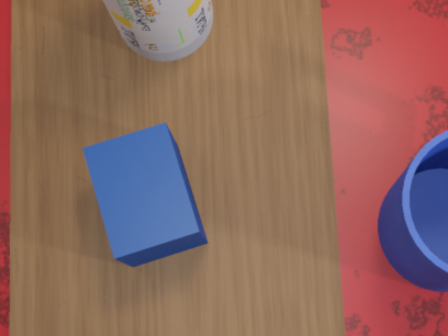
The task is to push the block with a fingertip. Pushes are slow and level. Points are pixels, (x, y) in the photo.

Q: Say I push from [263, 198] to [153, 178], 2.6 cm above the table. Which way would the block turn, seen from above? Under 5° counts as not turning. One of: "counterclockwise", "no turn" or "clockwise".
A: counterclockwise
